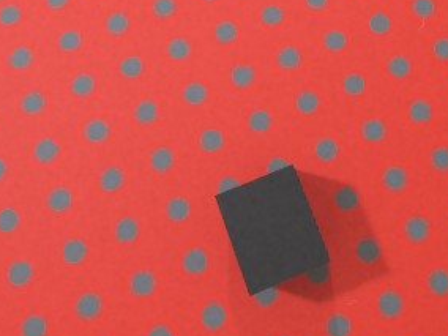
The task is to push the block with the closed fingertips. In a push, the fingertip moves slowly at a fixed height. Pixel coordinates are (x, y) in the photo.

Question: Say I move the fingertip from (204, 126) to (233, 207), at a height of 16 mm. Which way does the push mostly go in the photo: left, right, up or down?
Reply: down

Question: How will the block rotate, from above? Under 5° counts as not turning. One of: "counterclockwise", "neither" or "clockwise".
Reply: counterclockwise
